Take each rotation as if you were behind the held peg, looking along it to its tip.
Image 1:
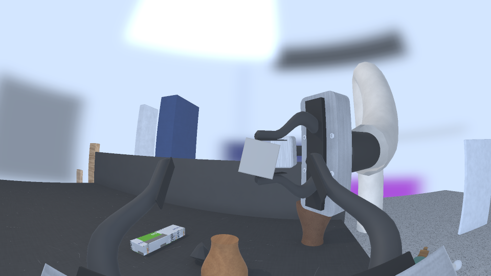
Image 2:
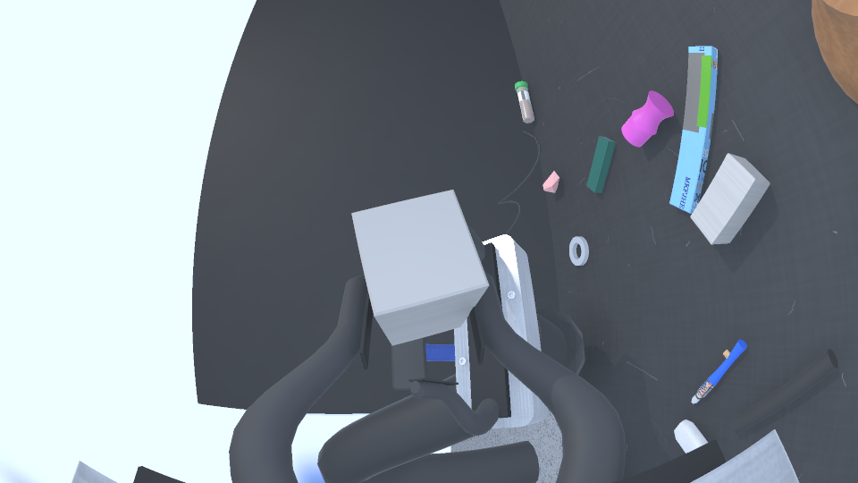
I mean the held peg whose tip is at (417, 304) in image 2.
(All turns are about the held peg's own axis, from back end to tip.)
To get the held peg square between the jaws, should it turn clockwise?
Yes
